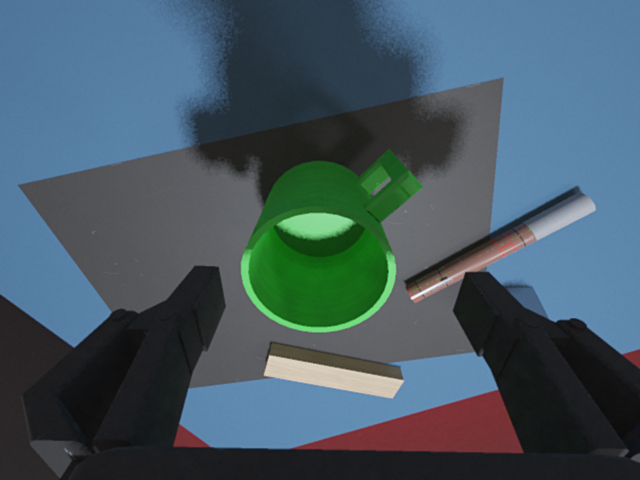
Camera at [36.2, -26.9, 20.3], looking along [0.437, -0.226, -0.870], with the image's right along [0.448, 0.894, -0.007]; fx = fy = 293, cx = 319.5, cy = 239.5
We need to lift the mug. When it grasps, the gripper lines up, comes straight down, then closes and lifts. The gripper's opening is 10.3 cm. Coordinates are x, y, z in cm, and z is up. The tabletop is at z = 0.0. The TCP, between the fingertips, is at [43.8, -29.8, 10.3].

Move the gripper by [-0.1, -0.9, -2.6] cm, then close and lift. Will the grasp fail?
No

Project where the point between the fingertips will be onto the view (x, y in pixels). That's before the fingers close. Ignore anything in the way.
[321, 262]
